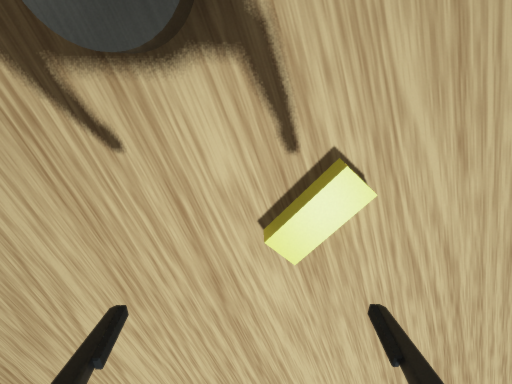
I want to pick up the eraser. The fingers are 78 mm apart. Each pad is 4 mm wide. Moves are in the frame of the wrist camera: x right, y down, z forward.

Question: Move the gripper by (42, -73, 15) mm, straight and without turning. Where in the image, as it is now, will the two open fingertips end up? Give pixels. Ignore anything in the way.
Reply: (259, 98) and (463, 100)

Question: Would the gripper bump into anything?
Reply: No
